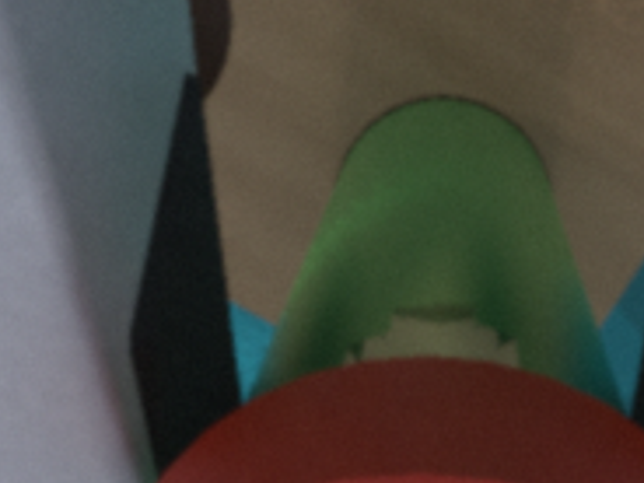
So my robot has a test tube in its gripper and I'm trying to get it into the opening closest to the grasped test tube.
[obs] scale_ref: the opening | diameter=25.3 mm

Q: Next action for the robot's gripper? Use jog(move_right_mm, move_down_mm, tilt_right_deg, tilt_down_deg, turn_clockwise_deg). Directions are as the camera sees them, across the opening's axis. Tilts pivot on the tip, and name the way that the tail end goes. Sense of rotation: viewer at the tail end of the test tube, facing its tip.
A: jog(0.0, 0.0, 0, 0, 0)
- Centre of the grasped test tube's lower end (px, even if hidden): (442, 213)
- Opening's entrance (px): (442, 213)
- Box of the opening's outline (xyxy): [332, 96, 553, 322]
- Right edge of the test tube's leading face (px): (540, 213)
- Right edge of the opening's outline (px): (553, 213)
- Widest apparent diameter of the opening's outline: 227 px
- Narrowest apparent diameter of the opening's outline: 220 px
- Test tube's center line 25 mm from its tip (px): (441, 264)
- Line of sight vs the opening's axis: 11°
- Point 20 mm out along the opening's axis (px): (440, 251)

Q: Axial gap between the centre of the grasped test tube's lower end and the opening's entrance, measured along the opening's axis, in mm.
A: Can't tell exactly when looking along the axis: about 0 to 3 mm. A look from the side would help.
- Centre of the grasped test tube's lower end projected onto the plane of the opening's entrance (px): (442, 212)
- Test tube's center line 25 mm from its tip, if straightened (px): (439, 263)
